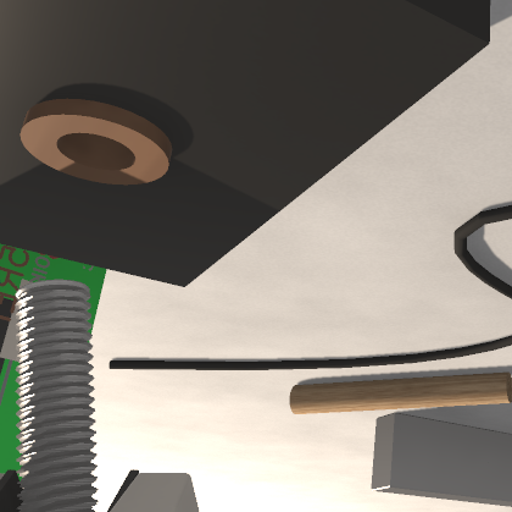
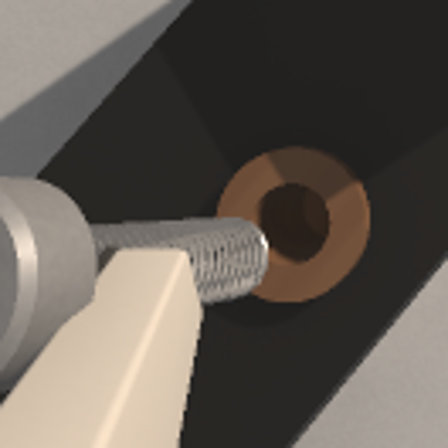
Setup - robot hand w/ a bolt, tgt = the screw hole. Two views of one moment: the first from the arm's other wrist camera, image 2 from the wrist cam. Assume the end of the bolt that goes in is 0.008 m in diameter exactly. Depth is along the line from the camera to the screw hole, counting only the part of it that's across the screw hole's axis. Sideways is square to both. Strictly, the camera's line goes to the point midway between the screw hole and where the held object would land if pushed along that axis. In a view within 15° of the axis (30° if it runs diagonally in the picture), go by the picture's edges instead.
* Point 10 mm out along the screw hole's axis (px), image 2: [262, 236]
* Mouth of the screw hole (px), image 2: [290, 224]
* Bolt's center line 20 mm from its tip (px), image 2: [102, 272]
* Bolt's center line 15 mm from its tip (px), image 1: [56, 414]
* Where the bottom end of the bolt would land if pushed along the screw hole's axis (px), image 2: [293, 231]
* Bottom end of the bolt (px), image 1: [53, 290]
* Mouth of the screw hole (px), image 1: [96, 152]
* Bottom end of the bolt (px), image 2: [234, 257]
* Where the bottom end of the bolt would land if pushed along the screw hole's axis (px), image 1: [91, 149]
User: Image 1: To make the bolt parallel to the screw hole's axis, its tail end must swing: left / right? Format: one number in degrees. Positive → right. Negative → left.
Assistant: -14
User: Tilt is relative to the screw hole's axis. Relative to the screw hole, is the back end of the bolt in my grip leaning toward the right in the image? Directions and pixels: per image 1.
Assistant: Yes
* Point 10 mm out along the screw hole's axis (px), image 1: [78, 220]
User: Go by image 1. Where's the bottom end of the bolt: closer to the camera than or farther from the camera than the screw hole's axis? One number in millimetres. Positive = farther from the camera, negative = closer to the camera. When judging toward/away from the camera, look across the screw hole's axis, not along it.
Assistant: -0.4
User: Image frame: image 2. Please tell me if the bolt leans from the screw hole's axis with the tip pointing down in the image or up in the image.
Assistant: Down
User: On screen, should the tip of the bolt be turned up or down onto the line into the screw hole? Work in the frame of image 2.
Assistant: up
